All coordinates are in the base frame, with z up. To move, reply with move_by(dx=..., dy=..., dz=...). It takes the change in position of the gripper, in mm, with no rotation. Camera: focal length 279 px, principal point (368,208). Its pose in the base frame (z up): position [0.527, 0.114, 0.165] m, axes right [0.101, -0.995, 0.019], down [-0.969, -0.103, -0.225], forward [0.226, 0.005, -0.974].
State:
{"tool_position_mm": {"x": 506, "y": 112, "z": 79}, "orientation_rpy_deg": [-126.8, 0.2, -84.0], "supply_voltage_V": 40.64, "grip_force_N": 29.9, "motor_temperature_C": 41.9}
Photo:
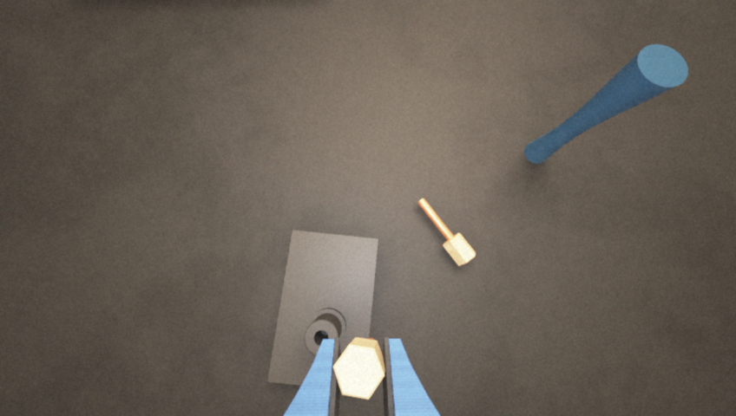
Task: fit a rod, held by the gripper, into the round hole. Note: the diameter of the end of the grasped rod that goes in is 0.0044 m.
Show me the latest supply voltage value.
40.64 V
